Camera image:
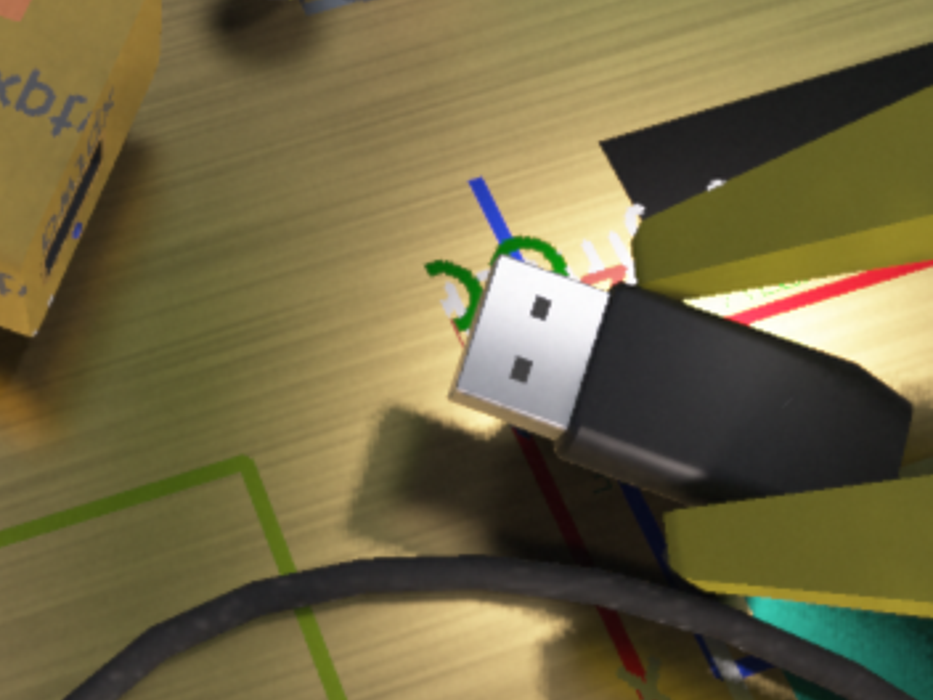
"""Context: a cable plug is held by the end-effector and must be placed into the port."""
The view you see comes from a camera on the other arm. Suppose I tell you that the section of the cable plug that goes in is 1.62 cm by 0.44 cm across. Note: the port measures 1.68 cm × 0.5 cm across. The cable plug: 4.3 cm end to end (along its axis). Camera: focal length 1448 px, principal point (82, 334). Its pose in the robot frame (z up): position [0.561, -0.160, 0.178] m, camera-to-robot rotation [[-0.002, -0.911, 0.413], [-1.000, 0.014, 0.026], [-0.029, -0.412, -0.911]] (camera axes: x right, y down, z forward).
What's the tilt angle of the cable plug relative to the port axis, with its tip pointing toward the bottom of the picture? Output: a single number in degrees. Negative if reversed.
-1

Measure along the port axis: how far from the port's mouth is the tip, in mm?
45.1 mm

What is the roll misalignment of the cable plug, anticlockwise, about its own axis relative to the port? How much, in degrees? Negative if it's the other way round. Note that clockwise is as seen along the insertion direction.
6

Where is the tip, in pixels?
(472, 326)

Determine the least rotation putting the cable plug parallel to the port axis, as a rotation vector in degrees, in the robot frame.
[-3, 1, 0]

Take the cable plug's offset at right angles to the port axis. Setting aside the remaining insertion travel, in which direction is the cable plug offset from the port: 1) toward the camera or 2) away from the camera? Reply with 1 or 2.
1

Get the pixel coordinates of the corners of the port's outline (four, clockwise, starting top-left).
(101, 135), (102, 158), (46, 279), (44, 258)

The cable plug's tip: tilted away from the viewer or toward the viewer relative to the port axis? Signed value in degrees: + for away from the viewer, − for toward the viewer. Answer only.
-3

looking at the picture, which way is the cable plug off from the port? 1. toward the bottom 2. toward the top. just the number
2

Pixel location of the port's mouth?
(74, 207)

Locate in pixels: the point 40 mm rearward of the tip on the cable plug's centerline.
(856, 463)

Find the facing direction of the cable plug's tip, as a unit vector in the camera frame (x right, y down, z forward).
[-0.93, -0.35, 0.13]

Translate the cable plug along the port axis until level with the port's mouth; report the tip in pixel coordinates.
(73, 191)

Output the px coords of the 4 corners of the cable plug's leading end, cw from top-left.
(500, 251), (454, 390), (444, 401), (490, 265)
